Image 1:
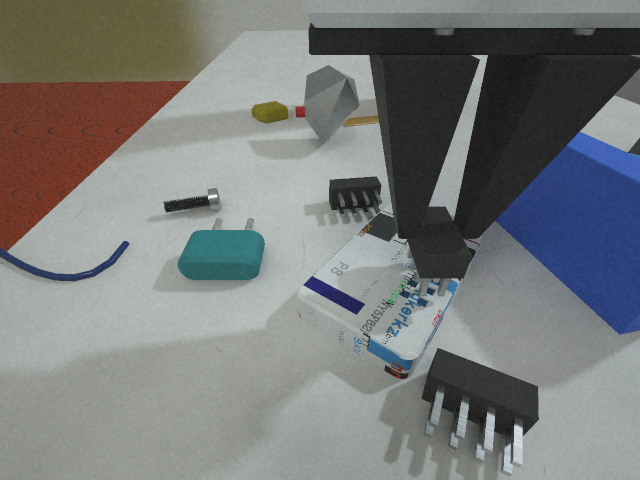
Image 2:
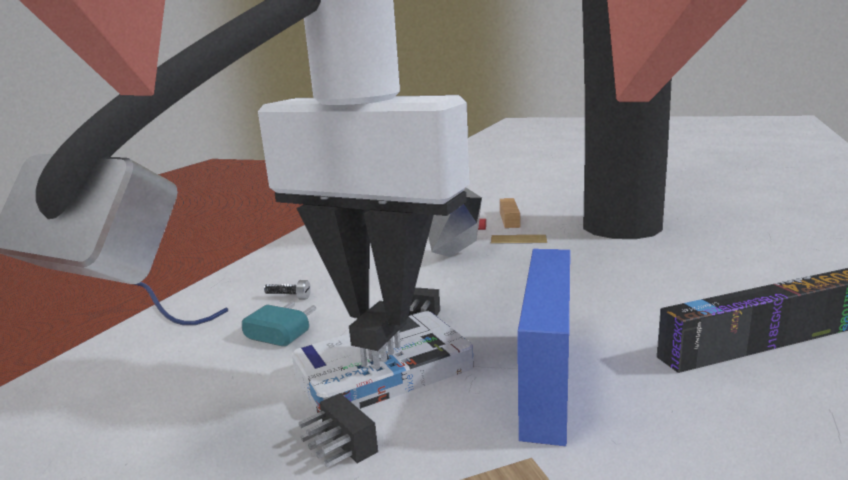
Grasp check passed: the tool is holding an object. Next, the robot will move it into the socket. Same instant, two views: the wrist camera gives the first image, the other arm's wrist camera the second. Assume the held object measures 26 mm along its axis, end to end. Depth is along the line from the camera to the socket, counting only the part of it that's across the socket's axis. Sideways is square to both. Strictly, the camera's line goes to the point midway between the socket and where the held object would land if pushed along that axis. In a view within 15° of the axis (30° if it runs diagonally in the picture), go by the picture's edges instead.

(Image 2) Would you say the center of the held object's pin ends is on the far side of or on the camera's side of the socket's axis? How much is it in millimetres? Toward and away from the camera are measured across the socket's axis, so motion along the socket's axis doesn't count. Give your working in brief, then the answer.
Image 2: bottom at (381, 356), socket at (382, 362)
Image 1: bottom at (424, 274), socket at (424, 281)
Let g be the gap along the axis, d the offset away from image 2's camera, and s the offset to the right in image 2
s ≈ -0.3 mm
In image 2 it looks 3.8 mm out along the axis: 0.86 g + 0.51 d = 3.8
In image 1 it looks -1.1 mm across the axis (right is positive): -0.84 d + 0.54 s = -1.1
Solving: g = 3.8 mm, d = 1.1 mm
=> far side, 1.1 mm

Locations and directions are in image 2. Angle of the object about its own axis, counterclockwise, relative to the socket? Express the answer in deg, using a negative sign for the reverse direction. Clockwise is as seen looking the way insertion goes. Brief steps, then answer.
Across its bottom, its midline runs from (373, 354) to (389, 357)
Matched to the socket, that would run from (378, 352) to (385, 360)
So it's rolled about 36° counterclockwise
=> 36

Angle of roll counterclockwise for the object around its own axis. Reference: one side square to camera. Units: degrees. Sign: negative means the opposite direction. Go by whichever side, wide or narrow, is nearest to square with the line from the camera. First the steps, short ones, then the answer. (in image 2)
Across its bottom, its midline runs from (373, 354) to (389, 357)
Square to the camera, that would run from (372, 357) to (390, 355)
So it's rolled about 33° clockwise
=> -33
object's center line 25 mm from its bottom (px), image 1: (436, 230)
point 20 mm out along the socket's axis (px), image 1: (434, 248)
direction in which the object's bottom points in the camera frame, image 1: [0.00, 0.78, 0.63]
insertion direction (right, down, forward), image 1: [0.00, 0.78, 0.63]
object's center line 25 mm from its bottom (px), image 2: (377, 316)
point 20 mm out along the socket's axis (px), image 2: (379, 331)
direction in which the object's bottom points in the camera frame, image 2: [0.07, 0.94, 0.33]
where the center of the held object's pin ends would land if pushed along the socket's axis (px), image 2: (382, 362)
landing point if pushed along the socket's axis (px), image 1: (422, 280)
